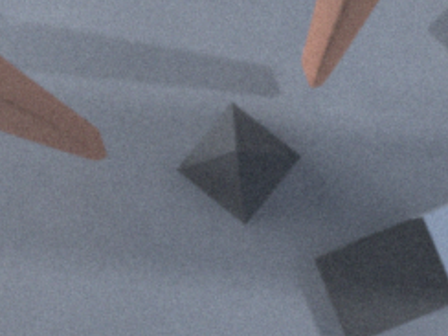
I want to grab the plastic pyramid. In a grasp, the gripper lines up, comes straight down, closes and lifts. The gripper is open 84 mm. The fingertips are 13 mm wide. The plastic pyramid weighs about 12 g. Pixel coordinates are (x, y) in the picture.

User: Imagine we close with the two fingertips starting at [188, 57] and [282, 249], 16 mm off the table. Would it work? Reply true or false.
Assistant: false
